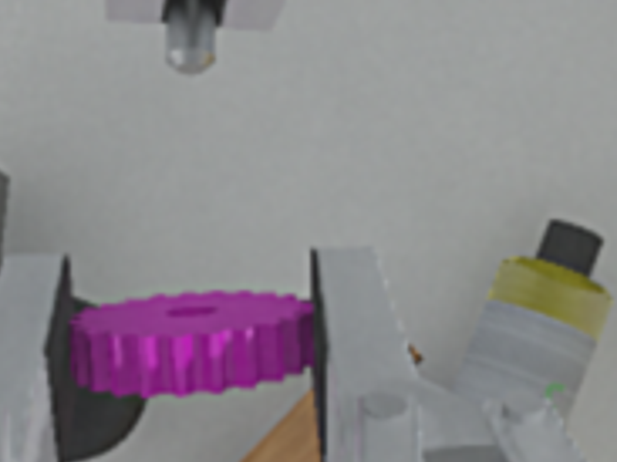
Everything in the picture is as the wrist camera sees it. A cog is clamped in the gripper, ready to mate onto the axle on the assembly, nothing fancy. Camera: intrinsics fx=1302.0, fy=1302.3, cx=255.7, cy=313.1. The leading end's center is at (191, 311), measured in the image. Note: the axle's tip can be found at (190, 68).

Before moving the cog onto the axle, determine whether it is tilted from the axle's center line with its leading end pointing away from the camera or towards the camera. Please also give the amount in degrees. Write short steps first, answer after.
If it were straight, the cog would be seen about 75° from end-on
It's seen about 100° from end-on
Its back end leans 100 - 75 = 25° away from the camera, so its leading end points towards the camera
So: 25° towards

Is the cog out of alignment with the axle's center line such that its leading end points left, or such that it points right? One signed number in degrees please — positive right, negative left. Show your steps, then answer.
Leading end at (191, 311)
10 mm back along its center line: (196, 381)
If it were straight, that would be at (191, 382)
The difference has a component of 4.9 px right
At about 7.27 px/mm, that's 4.9 / 7.27 = 0.7 mm
Its back end leans asin(0.7 / 10) = 4° that way, so its leading end points left
So: -4
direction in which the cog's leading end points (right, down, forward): [-0.06, -0.98, -0.19]
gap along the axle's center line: 35.6 mm
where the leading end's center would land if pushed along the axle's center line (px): (191, 74)
